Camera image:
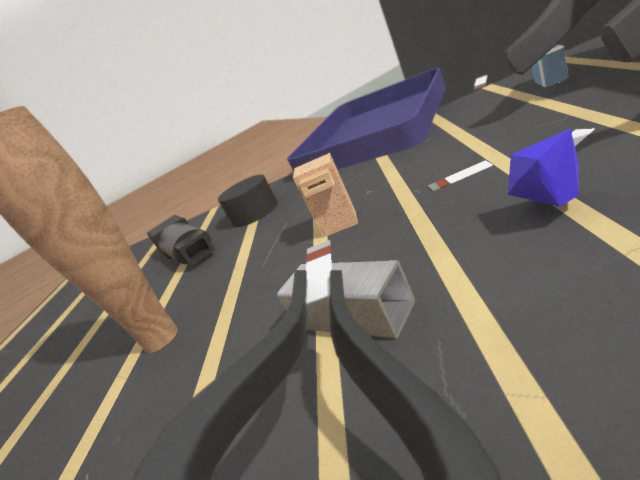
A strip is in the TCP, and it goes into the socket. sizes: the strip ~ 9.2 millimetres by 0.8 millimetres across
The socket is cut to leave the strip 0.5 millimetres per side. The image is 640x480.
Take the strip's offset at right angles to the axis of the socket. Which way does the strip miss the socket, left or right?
right
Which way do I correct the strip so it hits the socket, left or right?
left
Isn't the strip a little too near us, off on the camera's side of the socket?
Yes
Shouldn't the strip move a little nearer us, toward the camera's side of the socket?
No
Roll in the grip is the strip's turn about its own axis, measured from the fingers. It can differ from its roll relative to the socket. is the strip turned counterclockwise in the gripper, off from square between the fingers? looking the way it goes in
yes
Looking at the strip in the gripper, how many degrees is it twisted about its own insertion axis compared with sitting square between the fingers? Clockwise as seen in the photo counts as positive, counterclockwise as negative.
-24°
